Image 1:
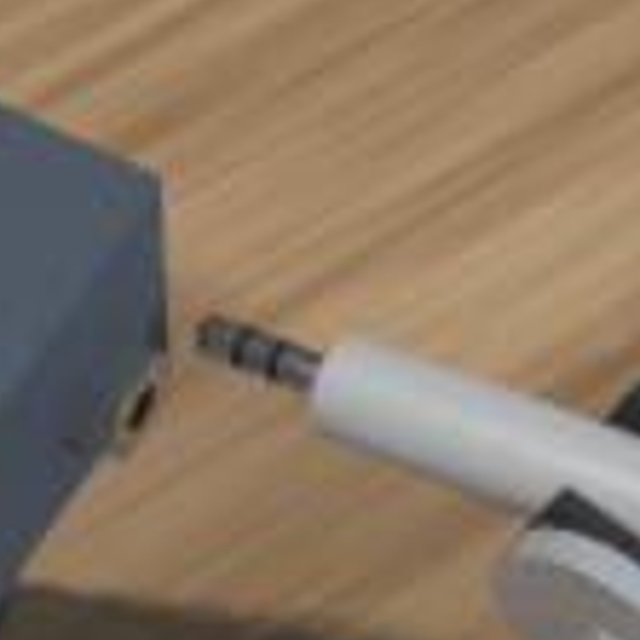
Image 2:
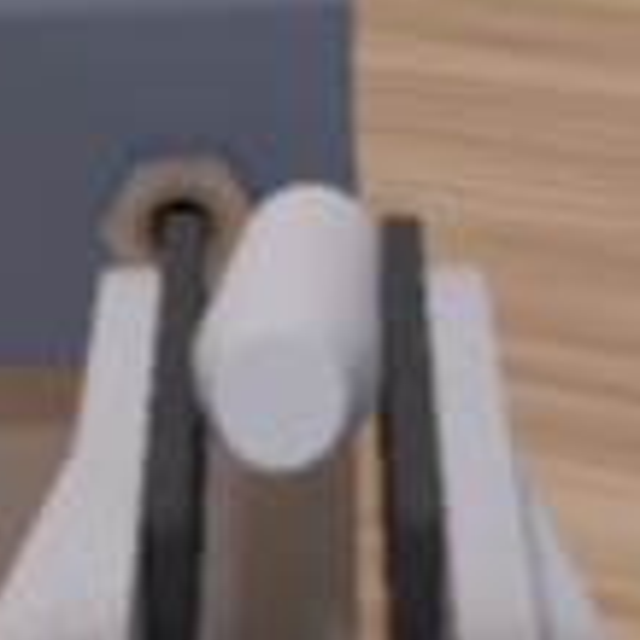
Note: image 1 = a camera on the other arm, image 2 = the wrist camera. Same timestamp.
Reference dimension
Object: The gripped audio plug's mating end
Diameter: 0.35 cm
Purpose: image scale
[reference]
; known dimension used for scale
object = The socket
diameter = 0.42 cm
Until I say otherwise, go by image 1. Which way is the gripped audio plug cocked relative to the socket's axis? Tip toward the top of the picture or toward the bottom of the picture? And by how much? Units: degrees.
Down, 3°
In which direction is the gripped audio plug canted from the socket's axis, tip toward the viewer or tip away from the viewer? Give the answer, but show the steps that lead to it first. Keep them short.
If it were straight, the gripped audio plug would be seen about 73° from end-on
It's seen about 55° from end-on
Its back end leans 73 - 55 = 18° toward the viewer, so its tip points away from the viewer
Answer: Away
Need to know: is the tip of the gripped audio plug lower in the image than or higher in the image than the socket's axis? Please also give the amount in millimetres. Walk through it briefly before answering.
Tip at (204, 331), socket at (141, 408)
Gap along the axis ≈ 0.5 mm
Pushed straight in, it lands at (198, 329)
Its miss has a component of 96.1 px toward the top of the picture
Scale that way ≈ 12.72 px/mm
Offset = 96.1 / 12.72 = 7.6 mm
Answer: Higher, 7.6 mm
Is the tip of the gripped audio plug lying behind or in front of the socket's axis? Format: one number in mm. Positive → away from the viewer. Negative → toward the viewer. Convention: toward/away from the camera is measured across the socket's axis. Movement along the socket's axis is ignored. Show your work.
Image 1: tip at (204, 331), socket at (141, 408)
Image 2: tip at (318, 229), socket at (181, 227)
Let g be the gap along the axis, d the offset away from image 1's camera, and s the offset downward in image 1
s ≈ -7.6 mm
In image 1 it looks 1.8 mm out along the axis: 0.95 g + 0.31 d + 0.01 s = 1.8
In image 2 it looks 0.7 mm out along the axis: 0.4 g + 0.81 d + 0.42 s = 0.7
Solving: g = 0.5 mm, d = 4.6 mm
Answer: 4.6
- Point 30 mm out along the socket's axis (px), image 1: (485, 575)
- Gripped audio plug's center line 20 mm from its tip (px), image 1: (408, 411)
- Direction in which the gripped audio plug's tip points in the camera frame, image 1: [-0.77, -0.33, 0.54]
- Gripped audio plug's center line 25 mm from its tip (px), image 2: (304, 290)
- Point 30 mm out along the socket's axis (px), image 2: (192, 474)
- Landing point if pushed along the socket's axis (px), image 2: (317, 226)
